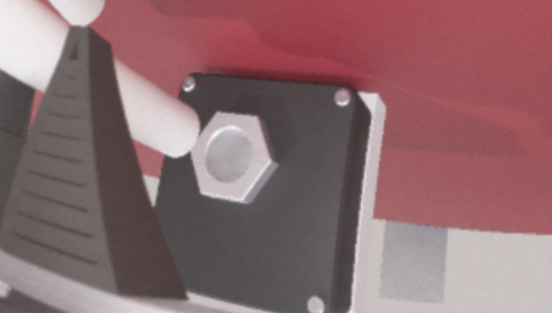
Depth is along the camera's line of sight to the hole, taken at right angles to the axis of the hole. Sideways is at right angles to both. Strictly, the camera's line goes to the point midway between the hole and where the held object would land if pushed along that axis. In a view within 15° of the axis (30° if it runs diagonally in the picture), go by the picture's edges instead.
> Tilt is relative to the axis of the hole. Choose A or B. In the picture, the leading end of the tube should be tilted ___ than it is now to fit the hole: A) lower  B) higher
A
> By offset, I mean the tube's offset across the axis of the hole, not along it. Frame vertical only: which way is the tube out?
Toward the bottom
